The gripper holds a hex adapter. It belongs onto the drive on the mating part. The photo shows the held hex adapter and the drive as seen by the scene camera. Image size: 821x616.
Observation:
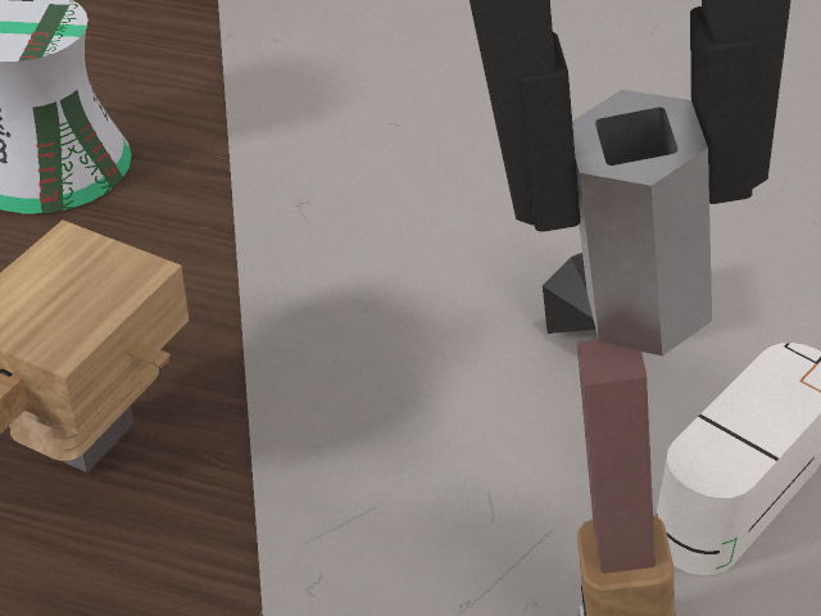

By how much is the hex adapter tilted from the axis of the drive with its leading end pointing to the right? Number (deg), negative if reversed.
1

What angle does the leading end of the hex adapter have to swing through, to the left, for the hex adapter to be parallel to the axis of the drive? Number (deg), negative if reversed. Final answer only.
1

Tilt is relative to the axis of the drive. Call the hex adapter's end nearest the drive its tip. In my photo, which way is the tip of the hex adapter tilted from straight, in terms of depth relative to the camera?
Away from the camera

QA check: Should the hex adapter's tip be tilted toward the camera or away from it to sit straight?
The tip should be tilted 6° toward the camera.

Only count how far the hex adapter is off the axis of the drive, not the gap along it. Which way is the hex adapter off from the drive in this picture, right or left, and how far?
Right, 6.2 mm

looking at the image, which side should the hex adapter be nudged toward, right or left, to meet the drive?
left

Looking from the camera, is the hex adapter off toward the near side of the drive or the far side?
Far side

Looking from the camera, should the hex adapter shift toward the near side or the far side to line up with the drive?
Near side

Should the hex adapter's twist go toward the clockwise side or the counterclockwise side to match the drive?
clockwise

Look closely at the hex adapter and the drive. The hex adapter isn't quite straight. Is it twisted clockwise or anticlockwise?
anticlockwise
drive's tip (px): (611, 359)
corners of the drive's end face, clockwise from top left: (576, 341), (637, 333), (647, 377), (584, 385)
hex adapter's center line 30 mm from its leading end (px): (638, 168)
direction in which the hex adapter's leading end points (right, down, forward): [0.17, 0.66, 0.74]
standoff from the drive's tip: 1.1 mm
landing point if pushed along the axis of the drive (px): (649, 313)
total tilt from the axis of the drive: 6°
